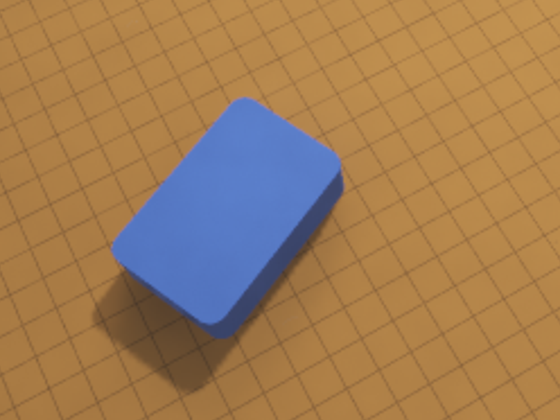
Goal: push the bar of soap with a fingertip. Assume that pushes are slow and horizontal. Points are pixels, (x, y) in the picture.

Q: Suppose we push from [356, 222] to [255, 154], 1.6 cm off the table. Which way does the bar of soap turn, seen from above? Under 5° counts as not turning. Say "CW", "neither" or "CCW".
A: CCW
